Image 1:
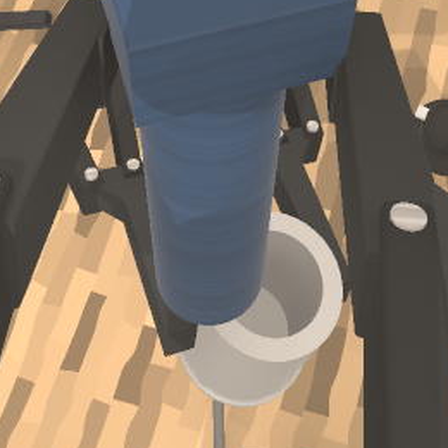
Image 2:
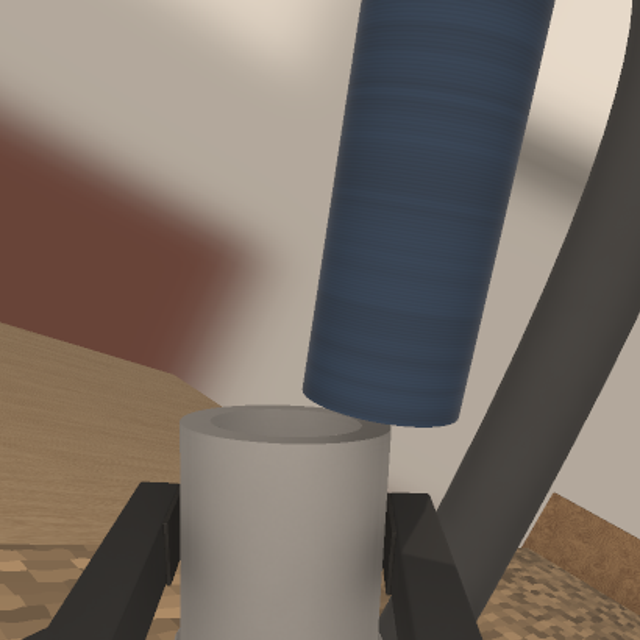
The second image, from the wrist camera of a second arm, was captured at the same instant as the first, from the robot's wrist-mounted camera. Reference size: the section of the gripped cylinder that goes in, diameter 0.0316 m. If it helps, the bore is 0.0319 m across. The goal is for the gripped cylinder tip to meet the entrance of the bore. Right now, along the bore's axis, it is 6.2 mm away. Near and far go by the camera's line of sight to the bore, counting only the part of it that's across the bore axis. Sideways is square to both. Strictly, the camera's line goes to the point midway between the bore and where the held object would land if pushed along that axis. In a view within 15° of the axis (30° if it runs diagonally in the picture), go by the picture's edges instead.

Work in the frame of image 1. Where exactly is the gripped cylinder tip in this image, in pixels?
x=209, y=269
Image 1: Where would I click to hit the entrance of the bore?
x=272, y=281
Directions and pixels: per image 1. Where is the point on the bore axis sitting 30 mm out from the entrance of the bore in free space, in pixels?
x=294, y=244
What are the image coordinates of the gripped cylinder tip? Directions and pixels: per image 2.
x=380, y=401
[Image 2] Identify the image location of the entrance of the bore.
x=286, y=421
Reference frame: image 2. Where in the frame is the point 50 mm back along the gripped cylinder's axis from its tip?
x=431, y=130
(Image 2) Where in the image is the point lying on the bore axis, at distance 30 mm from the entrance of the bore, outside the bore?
x=291, y=275
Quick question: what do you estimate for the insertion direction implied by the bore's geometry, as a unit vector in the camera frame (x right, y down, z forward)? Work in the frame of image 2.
[-0.04, 0.98, 0.22]
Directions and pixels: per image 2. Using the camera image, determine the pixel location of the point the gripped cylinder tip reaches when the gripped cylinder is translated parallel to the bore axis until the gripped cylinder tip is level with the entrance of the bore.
x=378, y=431
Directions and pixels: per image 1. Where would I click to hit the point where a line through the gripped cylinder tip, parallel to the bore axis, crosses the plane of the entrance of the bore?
x=206, y=277
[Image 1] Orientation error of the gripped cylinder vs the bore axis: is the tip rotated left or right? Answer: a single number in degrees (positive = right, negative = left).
9.2
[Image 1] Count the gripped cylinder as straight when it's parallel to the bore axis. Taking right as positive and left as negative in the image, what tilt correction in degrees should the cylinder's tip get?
-9.2°
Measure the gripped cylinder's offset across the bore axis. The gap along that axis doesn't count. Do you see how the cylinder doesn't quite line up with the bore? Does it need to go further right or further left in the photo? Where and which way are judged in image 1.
It needs to go further right.
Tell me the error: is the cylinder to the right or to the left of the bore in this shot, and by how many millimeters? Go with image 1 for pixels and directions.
To the left, 17.9 millimeters
